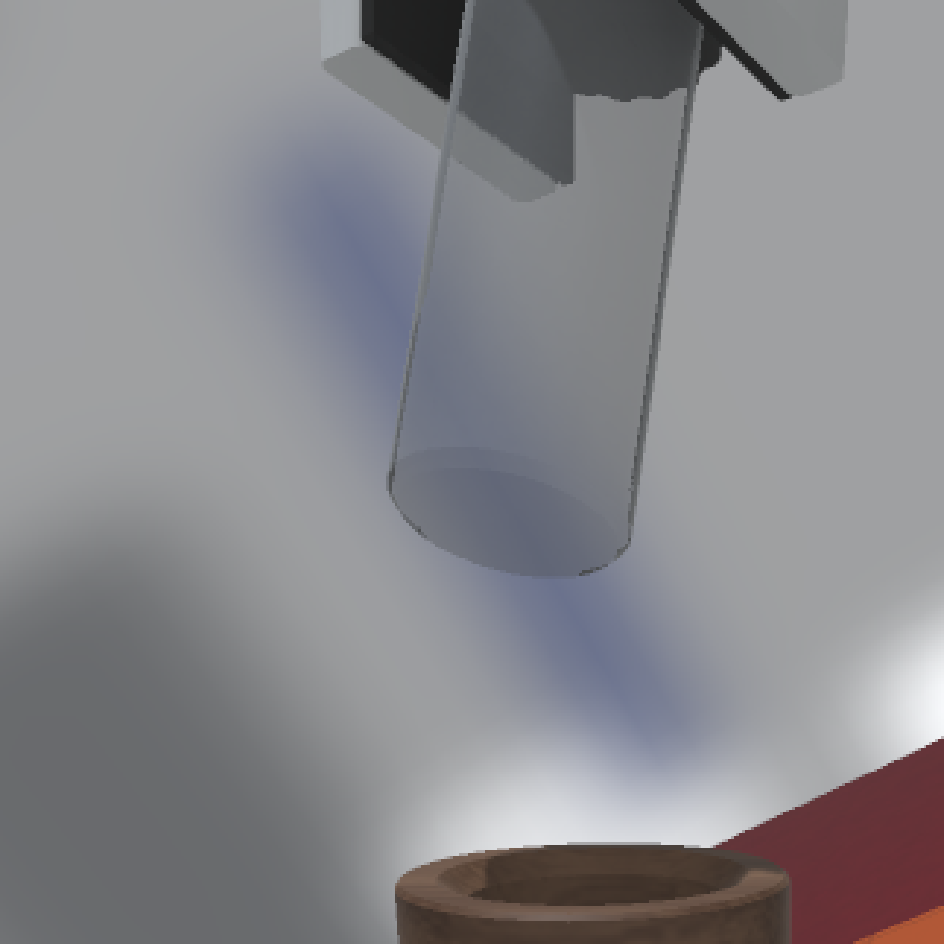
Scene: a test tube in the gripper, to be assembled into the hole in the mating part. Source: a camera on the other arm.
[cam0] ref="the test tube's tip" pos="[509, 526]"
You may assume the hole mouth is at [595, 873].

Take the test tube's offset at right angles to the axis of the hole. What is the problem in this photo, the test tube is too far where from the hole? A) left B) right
A

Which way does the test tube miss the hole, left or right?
left

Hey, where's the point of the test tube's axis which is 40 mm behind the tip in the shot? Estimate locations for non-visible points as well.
[582, 49]

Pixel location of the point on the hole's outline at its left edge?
[462, 877]

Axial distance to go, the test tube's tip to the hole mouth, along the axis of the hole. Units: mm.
24.8 mm

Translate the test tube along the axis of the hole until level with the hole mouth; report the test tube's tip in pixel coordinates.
[528, 855]

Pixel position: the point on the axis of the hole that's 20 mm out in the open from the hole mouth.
[583, 594]

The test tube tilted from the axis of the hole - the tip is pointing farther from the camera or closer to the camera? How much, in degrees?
Closer, 24°

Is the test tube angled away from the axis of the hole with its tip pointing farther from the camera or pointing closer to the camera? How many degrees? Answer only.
Closer, 24°

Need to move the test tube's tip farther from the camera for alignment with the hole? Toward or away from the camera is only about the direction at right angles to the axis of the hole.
No

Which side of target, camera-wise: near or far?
Far.

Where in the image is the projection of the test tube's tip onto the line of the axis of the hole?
[580, 522]

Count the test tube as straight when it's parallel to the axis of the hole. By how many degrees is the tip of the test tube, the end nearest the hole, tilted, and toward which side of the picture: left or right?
11° to the left
